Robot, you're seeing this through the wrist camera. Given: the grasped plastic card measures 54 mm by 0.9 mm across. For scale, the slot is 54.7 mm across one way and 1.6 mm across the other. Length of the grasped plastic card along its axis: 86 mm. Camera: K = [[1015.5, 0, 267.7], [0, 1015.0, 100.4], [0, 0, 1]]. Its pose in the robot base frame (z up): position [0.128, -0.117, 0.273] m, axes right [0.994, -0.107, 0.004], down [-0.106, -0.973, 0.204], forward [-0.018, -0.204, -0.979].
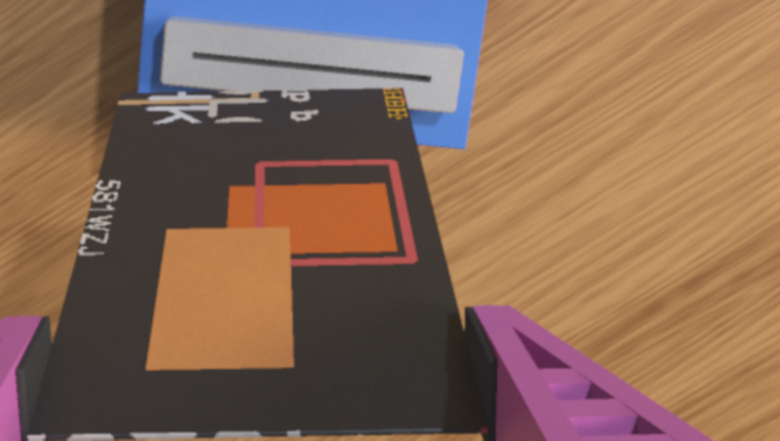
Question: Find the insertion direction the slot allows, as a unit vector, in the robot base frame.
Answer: [0.00, 0.00, -1.00]
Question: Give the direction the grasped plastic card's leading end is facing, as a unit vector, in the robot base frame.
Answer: [0.04, 0.28, -0.96]
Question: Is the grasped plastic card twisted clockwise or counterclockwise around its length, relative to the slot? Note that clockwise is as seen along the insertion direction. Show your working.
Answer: Across its leading end, its midline runs from (128, 94) to (395, 89)
Matched to the slot, that would run from (127, 79) to (394, 104)
So it's rolled about 7° counterclockwise
Final answer: Counterclockwise
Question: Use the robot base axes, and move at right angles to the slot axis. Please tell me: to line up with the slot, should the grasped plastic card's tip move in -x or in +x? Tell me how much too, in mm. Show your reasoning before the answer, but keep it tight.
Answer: Move right ≈ 11.3 mm, along [0.99, -0.11, 0.00]
Move down in the image ≈ 1.6 mm, along [-0.11, -0.99, 0.00]
x: 11.3 × 0.99 + 1.6 × -0.11 = 11.0 mm
Final answer: +x, 11.0 mm
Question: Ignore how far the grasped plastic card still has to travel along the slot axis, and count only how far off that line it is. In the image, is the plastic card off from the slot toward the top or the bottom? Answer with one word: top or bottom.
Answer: top
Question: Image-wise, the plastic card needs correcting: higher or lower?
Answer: Lower
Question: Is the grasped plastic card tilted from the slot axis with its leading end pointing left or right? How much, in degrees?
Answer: 0°
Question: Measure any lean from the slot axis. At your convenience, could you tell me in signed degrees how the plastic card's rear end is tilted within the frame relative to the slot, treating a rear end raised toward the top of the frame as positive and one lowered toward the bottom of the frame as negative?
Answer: -17°
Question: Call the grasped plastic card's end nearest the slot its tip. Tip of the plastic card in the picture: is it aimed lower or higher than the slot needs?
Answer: higher
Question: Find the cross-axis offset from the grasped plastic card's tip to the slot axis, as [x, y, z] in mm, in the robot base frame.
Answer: [11.1, -2.8, 0.0]
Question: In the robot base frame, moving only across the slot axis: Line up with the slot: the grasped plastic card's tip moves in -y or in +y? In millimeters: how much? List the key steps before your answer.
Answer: Move right ≈ 11.3 mm, along [0.99, -0.11, 0.00]
Move down in the image ≈ 1.6 mm, along [-0.11, -0.99, 0.00]
y: 11.3 × -0.11 + 1.6 × -0.99 = -2.8 mm
Final answer: -y, 2.8 mm
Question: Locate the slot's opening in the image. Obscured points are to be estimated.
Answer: (311, 67)
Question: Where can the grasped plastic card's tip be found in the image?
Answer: (261, 92)
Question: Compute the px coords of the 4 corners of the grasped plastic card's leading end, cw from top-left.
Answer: (128, 92), (395, 87), (395, 91), (128, 96)
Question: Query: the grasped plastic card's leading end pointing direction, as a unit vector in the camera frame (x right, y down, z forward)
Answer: [0.00, -0.48, 0.88]
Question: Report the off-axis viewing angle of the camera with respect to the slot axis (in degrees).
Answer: 10°
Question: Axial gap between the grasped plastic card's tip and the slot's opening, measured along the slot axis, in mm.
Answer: Hard to tell from nearly end-on: roughly 32 to 56 mm. A look from the side would settle it.
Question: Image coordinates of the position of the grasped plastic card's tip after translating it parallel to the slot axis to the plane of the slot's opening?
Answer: (262, 60)
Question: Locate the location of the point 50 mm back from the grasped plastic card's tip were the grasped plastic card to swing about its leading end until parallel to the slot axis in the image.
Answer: (261, 160)
